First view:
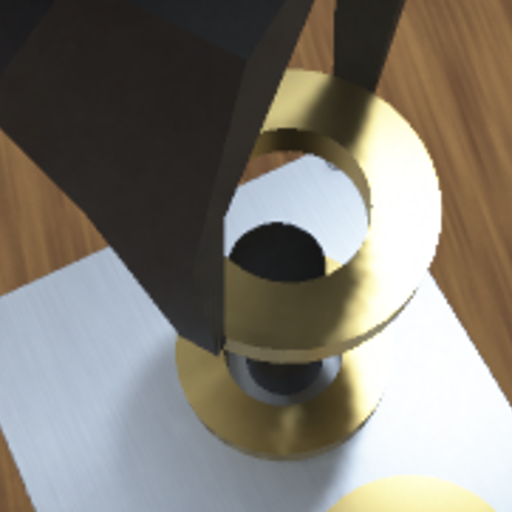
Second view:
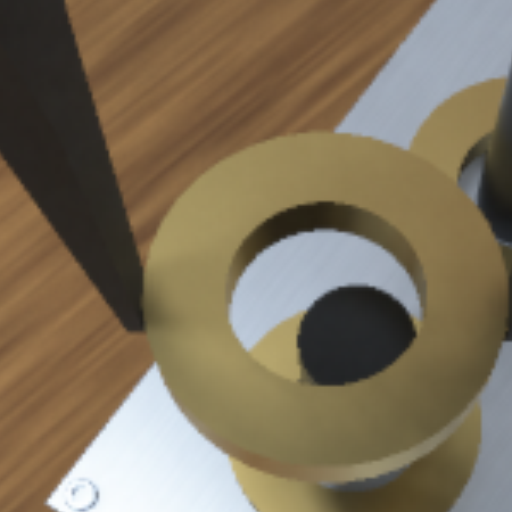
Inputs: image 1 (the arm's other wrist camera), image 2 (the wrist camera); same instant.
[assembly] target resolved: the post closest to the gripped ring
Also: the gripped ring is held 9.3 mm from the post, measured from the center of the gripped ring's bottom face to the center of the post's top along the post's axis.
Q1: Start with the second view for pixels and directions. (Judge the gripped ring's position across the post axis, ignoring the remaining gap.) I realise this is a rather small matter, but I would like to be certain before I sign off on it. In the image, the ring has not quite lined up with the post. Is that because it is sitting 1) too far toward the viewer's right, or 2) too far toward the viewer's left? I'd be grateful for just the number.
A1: 2
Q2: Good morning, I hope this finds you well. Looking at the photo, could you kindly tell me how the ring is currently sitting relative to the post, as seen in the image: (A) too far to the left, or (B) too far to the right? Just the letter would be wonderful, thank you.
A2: A
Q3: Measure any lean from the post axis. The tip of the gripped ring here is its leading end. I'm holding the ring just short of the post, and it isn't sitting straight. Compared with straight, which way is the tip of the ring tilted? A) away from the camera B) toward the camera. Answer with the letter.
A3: B
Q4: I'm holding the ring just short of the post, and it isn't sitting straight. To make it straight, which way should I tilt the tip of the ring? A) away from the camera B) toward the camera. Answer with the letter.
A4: A
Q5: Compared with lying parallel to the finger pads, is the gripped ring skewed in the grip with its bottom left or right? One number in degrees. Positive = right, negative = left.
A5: 0
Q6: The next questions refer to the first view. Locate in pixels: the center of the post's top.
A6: (276, 267)
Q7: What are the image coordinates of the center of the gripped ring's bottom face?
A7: (288, 223)
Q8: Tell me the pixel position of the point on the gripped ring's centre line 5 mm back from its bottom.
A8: (288, 211)
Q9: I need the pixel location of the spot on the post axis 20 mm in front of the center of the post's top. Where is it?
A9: (271, 215)
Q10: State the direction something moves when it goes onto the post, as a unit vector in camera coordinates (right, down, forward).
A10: [0.02, 0.30, 0.95]
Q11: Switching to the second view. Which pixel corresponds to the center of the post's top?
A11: (357, 340)
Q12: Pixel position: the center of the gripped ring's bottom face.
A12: (325, 316)
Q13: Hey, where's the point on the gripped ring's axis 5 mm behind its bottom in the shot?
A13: (326, 301)
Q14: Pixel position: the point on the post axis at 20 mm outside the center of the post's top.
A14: (359, 287)
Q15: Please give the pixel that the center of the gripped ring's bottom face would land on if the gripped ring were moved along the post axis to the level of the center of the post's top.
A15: (326, 339)
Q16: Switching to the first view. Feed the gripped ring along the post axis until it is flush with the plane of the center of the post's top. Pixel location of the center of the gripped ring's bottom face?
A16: (289, 247)
